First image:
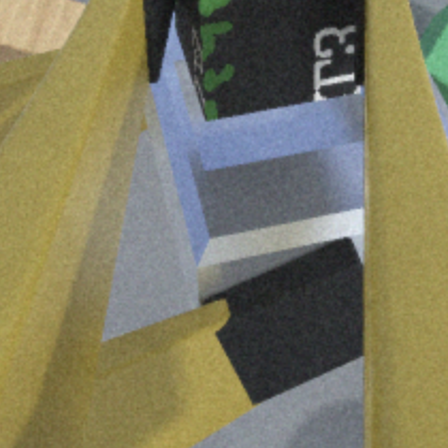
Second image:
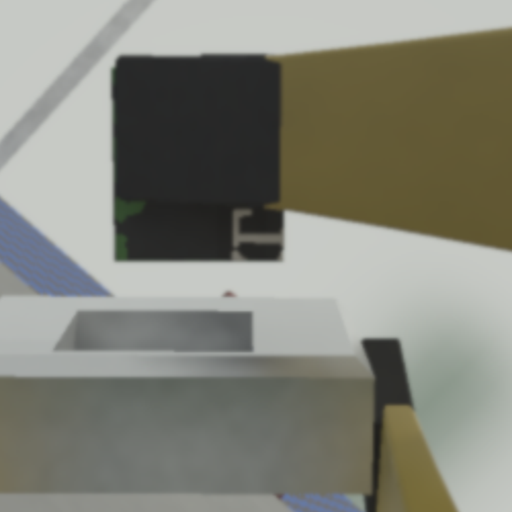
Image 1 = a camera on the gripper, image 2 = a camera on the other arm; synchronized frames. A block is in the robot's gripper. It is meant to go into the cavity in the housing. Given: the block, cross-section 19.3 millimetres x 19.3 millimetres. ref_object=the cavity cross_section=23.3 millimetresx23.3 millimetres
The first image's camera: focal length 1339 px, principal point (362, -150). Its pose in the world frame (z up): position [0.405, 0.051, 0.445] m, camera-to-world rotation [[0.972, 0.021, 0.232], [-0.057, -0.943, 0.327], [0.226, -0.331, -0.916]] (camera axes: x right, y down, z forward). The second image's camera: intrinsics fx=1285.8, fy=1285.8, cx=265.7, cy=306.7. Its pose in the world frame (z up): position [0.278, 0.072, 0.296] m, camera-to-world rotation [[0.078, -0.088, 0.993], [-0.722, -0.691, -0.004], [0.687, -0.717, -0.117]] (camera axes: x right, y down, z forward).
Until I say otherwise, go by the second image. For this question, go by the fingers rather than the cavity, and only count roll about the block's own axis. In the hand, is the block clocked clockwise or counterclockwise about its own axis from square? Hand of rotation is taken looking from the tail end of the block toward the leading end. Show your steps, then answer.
Across its leading end, its midline runs from (120, 248) to (280, 249)
Square in the fingers, that would run from (126, 245) to (277, 253)
So it's rolled about 18° counterclockwise
=> counterclockwise
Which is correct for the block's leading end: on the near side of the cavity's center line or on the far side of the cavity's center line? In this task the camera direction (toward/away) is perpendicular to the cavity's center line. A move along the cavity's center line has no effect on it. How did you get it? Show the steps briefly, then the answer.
The second image: leading end at (200, 249), cavity at (159, 329)
The first image: leading end at (264, 60), cavity at (273, 97)
Let g be the gap along the axis, d the offset away from the second image's camera, and s the offset to the right in the second image
s ≈ 5.1 mm
In the second image it looks 9.7 mm out along the axis: 0.98 g + 0.22 d = 9.7
In the first image it looks -1.0 mm across the axis (right is positive): 0.96 d + 0.27 s = -1.0
Solving: g = 10.5 mm, d = -2.5 mm
=> near side
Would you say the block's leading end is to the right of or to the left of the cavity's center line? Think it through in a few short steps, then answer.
Leading end at (200, 249), cavity at (159, 329)
Gap along the axis ≈ 10.5 mm
Pushed straight in, it lands at (200, 333)
Its miss has a component of 41.4 px right
Scale that way ≈ 8.11 px/mm
Offset = 41.4 / 8.11 = 5.1 mm
=> right
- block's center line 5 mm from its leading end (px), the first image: (264, 28)
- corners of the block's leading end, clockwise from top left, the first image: (175, 30), (317, 6), (359, 93), (205, 122)
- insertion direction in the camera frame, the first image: [-0.02, 0.88, 0.48]
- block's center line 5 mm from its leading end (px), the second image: (200, 208)
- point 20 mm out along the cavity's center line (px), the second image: (158, 168)
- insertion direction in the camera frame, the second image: [-0.01, 0.98, 0.20]
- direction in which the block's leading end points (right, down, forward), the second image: [-0.01, 0.98, 0.20]
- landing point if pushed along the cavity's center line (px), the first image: (266, 125)
